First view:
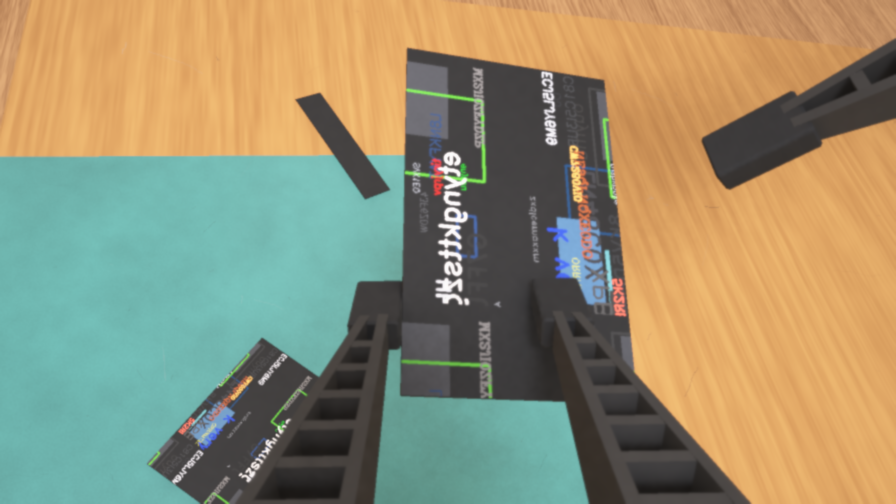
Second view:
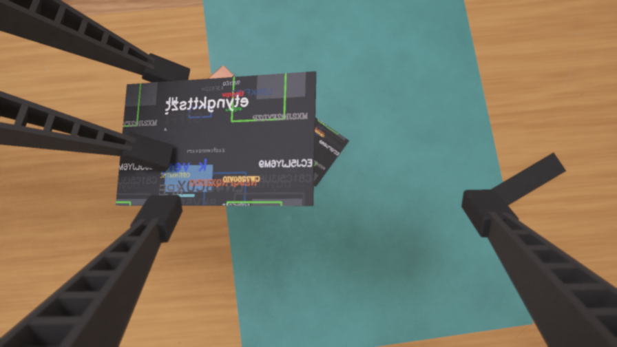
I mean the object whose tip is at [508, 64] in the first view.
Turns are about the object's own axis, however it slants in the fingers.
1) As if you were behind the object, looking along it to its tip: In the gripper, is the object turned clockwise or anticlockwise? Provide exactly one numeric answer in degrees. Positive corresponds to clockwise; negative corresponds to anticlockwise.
15

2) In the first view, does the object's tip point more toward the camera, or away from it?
Away

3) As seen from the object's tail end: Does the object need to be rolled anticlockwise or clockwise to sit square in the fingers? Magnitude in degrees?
Anticlockwise, 15°
